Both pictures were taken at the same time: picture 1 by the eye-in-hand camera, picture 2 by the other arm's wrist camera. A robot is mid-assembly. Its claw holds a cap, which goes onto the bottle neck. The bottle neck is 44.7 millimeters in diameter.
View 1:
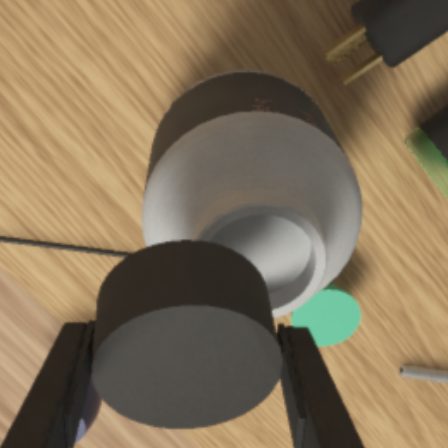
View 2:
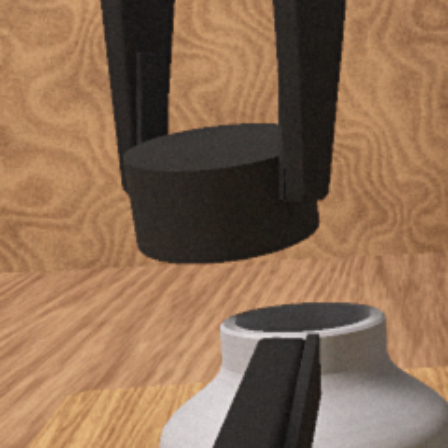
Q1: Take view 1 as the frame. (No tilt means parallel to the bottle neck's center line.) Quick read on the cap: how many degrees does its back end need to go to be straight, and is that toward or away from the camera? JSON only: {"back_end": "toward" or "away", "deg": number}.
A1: {"back_end": "toward", "deg": 10}

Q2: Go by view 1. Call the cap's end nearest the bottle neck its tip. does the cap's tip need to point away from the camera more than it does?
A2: yes

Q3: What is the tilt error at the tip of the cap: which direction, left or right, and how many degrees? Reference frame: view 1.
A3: Left, 3°

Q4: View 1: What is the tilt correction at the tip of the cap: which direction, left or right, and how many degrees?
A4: Right, 3°

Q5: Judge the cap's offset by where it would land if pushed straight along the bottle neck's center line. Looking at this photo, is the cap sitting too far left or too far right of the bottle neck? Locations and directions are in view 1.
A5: It's sitting too far left.

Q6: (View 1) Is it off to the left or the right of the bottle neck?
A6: left
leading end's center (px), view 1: (183, 305)
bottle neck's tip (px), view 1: (259, 265)
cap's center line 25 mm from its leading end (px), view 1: (187, 372)
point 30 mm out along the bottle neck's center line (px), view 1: (268, 320)
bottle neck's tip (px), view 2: (303, 317)
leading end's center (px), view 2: (229, 233)
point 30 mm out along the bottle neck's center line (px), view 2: (296, 207)
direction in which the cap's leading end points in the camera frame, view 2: [0.08, 0.95, 0.31]
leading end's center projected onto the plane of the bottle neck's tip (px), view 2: (234, 311)
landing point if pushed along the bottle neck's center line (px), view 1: (184, 266)

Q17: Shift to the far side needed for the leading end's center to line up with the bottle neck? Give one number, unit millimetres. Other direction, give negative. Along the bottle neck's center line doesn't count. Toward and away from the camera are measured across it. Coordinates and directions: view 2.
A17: -15.5

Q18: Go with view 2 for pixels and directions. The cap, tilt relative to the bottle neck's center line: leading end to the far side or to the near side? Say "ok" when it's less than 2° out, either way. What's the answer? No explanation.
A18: far side

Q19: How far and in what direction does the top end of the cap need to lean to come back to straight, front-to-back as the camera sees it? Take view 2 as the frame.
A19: 10° away from the camera
